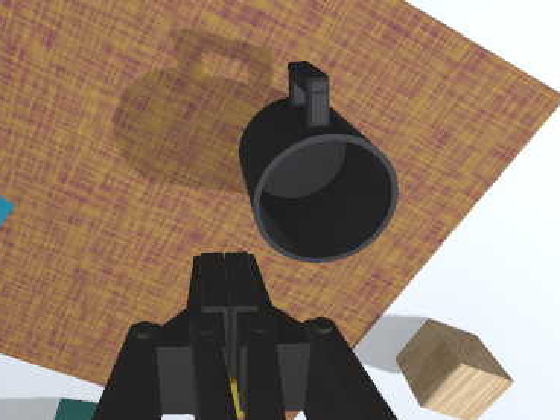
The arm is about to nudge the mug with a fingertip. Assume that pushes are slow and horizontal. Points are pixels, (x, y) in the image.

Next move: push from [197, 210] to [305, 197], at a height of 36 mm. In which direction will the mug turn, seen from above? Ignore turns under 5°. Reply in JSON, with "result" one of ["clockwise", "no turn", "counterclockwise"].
{"result": "counterclockwise"}
